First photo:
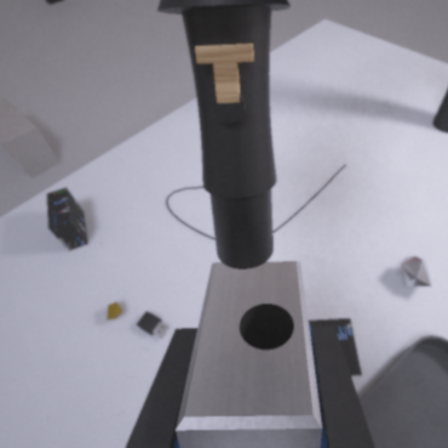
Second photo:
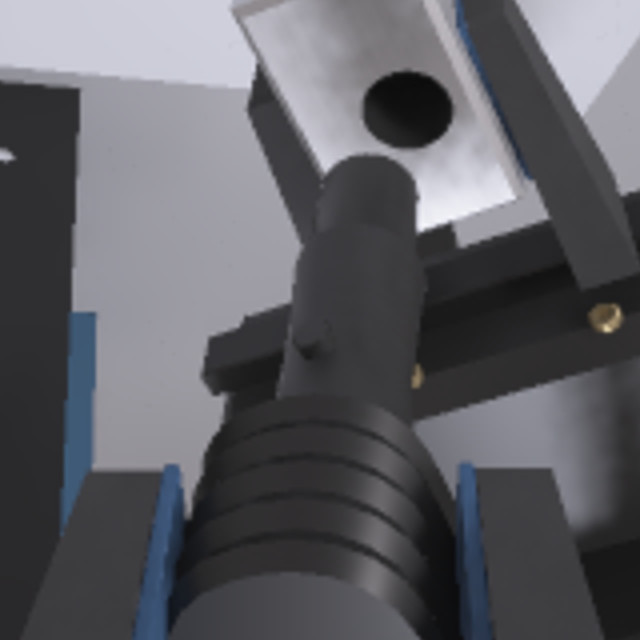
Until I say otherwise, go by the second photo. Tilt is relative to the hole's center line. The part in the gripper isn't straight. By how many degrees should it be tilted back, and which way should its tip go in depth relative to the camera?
3°, tip toward the camera

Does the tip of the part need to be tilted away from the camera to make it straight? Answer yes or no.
no

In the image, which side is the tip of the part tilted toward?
Right

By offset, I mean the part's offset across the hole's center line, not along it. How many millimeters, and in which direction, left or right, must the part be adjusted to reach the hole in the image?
4.9 mm, right

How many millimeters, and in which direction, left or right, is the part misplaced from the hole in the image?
4.9 mm, left

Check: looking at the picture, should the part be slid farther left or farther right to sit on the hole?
Farther right
